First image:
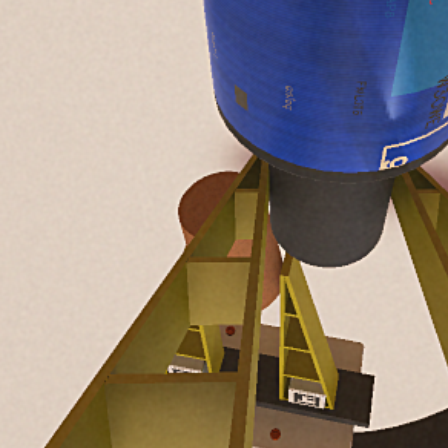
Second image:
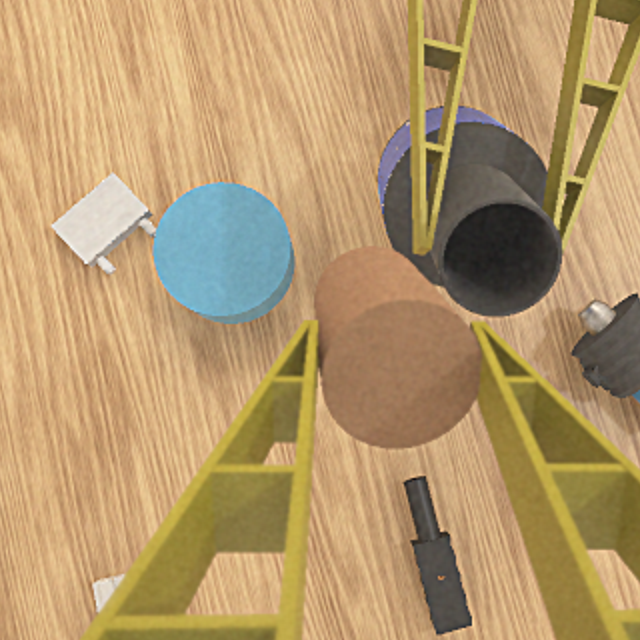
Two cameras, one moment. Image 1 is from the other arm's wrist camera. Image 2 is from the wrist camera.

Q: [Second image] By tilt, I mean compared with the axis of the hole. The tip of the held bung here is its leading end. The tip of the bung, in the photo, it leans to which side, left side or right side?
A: left
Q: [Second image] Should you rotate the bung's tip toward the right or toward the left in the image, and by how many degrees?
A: Toward the right, 6°
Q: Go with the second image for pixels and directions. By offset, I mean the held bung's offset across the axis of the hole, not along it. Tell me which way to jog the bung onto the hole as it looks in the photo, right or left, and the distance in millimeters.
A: Right, 34 millimeters
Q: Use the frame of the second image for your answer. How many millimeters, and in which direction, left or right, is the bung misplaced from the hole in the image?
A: 34 mm, left
